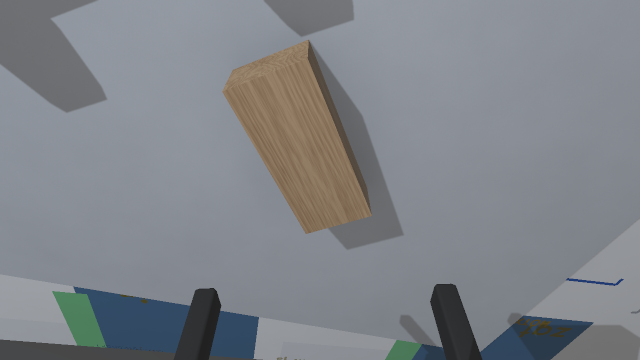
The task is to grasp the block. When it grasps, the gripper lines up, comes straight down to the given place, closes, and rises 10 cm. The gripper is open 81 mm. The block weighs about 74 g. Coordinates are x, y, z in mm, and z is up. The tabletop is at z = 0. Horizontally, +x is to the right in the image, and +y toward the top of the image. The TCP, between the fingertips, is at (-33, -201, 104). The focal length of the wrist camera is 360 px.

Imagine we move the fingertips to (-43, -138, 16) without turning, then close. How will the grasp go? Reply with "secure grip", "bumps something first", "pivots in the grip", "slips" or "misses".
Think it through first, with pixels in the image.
Open fingertips: (213, 52) and (386, 48)
Their height above the table: 16 mm
Way in: clear.
The fingers overlap it by 11 mm from their tips.
They meet a corner or a slope.
That's too steep for friction to hold.
Answer: slips

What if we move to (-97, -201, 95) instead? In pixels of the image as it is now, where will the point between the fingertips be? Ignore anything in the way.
(164, 274)

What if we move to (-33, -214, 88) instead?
(323, 279)

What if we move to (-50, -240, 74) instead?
(290, 287)
